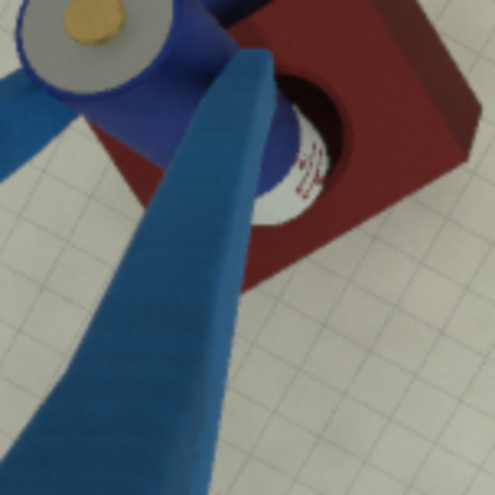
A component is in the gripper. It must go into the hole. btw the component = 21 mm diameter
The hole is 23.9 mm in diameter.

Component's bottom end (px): x=269, y=168
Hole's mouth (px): x=279, y=137
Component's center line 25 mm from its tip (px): x=222, y=127
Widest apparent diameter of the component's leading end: 119 px
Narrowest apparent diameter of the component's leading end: 107 px
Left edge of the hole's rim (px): x=216, y=137
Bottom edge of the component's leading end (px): x=262, y=225
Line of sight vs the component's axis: 23°
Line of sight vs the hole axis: 16°
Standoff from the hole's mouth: 13 mm
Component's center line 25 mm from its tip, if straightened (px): x=233, y=199
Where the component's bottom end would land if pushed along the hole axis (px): x=285, y=154
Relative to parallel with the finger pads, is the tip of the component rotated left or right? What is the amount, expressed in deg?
Right, 5°
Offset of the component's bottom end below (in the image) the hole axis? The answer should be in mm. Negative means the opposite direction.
3
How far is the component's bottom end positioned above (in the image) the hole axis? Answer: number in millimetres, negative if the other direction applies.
-3
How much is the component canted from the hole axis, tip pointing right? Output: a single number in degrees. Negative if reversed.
5
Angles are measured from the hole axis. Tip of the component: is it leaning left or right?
Right.
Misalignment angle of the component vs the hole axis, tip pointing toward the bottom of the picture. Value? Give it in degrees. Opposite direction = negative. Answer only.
26
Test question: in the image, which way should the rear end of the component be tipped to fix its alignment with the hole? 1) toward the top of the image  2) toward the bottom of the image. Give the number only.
2
